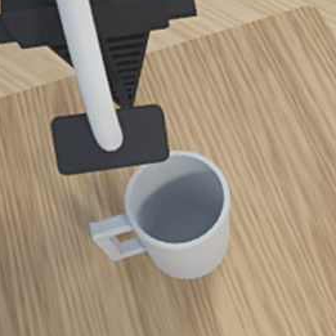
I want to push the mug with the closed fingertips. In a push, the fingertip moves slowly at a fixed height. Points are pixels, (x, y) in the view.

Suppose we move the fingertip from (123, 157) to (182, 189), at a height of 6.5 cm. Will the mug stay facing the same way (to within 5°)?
No.
